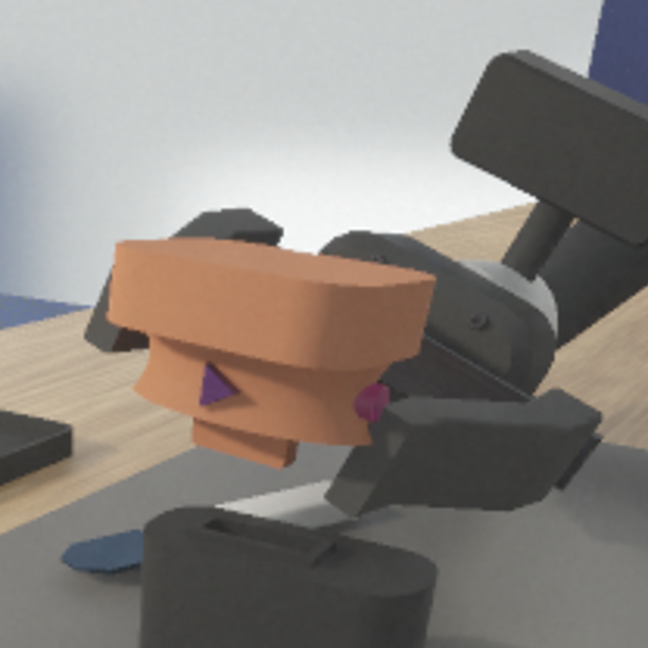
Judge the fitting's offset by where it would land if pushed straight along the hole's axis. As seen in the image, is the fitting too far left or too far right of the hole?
Too far left
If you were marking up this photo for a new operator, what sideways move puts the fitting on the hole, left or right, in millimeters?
Right, 5.9 mm
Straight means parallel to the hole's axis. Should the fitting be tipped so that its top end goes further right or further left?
left
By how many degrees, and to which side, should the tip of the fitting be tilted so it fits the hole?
5° to the right
